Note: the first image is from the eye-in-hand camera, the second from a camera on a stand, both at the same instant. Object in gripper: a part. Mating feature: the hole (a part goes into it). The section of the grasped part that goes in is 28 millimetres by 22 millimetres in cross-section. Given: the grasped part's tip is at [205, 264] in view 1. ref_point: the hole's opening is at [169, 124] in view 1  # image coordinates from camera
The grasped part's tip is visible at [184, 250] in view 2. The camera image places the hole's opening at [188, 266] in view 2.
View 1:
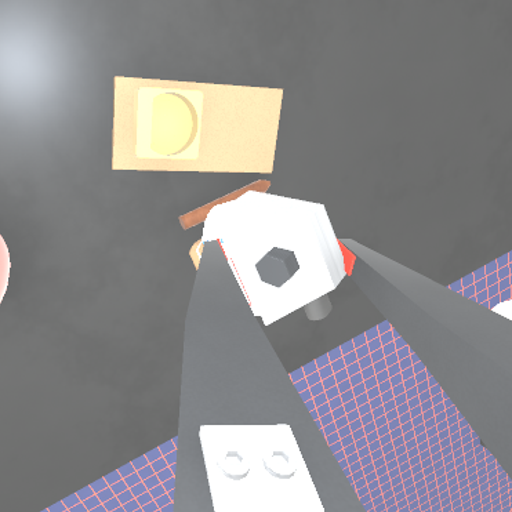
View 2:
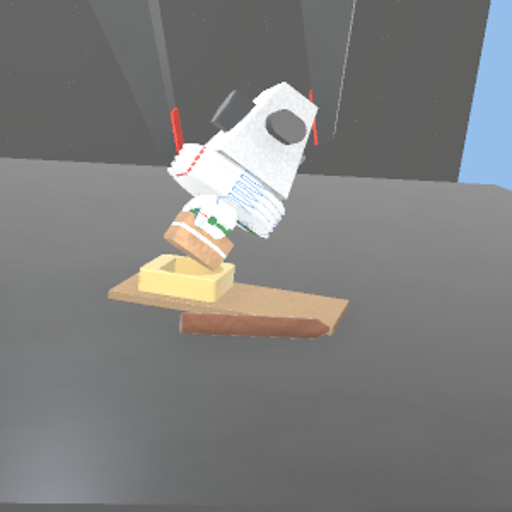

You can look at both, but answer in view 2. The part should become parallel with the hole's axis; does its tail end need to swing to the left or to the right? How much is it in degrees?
Left, 29.8 degrees

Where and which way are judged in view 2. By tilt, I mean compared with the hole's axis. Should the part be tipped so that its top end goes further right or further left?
left

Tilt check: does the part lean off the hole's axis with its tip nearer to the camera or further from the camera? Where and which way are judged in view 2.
Nearer

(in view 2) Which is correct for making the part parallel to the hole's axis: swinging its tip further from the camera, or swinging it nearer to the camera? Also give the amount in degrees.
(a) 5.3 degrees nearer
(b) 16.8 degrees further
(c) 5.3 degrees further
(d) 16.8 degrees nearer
b

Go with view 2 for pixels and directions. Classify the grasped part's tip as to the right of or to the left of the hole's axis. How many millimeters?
Left, 2.3 mm

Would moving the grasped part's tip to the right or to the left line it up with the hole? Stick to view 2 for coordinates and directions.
Right

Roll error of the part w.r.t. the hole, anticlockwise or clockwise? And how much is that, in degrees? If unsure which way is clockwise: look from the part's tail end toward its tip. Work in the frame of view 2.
Anticlockwise, 23.0 degrees

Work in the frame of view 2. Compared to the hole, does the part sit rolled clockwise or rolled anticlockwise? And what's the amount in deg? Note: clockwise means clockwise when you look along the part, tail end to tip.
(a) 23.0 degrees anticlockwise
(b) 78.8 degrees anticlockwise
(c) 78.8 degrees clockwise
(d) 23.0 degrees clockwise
a

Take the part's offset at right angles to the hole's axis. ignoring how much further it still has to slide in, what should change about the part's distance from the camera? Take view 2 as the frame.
make it farther
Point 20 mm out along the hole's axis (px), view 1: [182, 123]
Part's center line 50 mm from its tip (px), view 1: [290, 251]
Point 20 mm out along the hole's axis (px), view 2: [192, 222]
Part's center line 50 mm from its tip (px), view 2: [262, 138]
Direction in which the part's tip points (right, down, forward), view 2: [-0.57, 0.82, 0.07]
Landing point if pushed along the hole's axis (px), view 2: [178, 310]
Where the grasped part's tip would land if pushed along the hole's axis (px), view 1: [190, 252]
